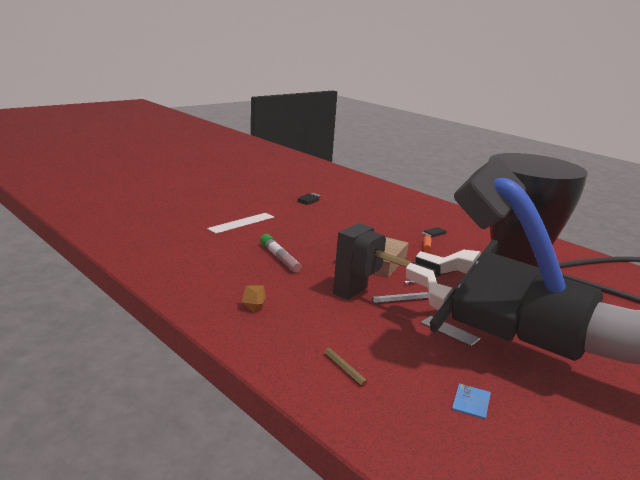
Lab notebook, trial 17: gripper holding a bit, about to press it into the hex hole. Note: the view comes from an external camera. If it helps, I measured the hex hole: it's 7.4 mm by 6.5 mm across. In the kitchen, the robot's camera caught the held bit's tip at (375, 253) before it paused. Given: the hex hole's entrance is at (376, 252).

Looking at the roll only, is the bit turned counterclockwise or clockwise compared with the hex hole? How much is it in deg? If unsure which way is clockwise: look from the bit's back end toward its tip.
Hard to tell from this view: somewhere between 7° counterclockwise and 72° counterclockwise. I'd look again from closer, or from another side.
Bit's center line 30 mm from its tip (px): (403, 262)
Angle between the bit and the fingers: 0°
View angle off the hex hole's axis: 63°
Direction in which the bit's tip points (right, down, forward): [-0.80, -0.28, 0.54]
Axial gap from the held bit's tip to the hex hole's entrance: 0.2 mm
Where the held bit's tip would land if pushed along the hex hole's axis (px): (375, 253)
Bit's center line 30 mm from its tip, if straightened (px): (403, 262)
